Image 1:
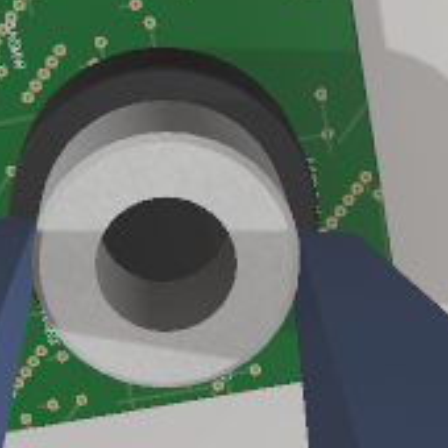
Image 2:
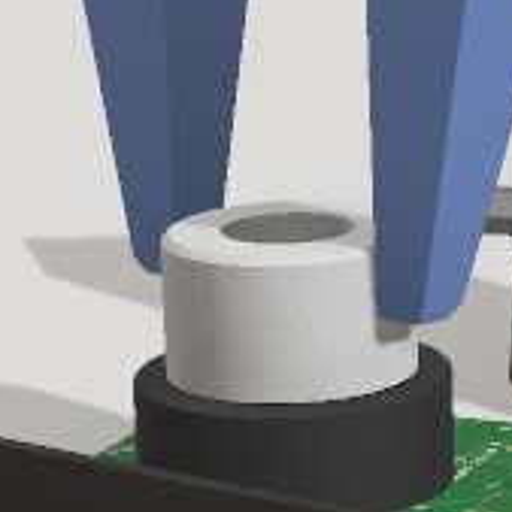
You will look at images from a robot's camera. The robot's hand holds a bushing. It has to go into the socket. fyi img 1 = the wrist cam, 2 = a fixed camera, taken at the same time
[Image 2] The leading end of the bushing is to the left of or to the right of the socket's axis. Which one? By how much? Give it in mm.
0 mm

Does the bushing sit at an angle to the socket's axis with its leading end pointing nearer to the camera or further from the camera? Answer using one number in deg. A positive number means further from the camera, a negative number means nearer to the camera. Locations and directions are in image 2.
0
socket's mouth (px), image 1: [162, 220]
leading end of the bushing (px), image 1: [163, 220]
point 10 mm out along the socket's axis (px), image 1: [164, 244]
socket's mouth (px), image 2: [293, 369]
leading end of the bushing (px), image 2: [292, 368]
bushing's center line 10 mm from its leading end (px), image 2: [289, 288]
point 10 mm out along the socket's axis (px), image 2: [290, 290]
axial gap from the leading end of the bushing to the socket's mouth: 0 mm
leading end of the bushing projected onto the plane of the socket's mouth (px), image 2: [292, 369]
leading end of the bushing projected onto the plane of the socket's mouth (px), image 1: [163, 220]

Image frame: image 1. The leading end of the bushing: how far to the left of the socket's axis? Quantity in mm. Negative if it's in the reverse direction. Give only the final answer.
0
